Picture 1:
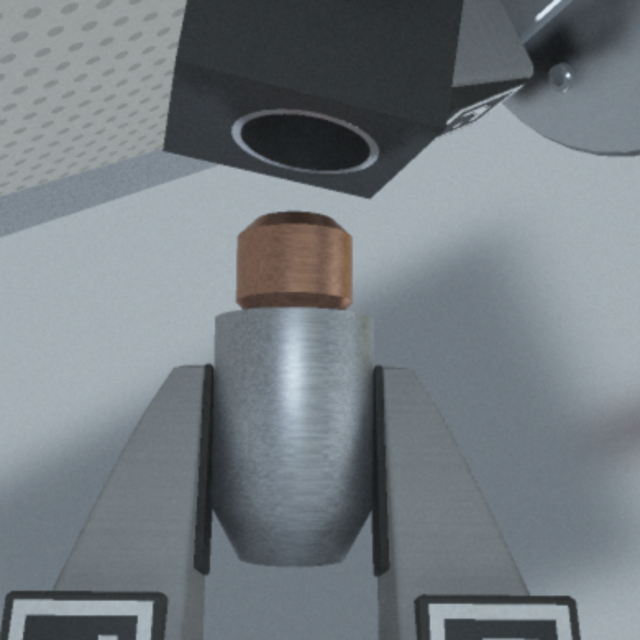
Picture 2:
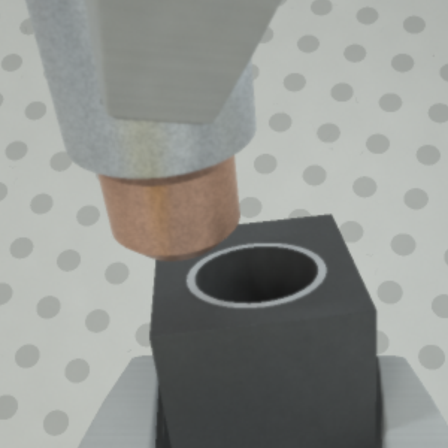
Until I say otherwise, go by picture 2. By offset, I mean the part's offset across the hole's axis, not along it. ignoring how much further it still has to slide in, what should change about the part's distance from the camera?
make it farther
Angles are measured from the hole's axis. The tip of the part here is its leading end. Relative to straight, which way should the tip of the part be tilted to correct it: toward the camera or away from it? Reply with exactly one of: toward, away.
toward
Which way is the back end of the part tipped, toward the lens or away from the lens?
Toward the lens
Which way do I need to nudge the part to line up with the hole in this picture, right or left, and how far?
Right, 9.7 mm
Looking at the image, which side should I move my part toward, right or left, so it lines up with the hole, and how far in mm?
Right, 9.7 mm
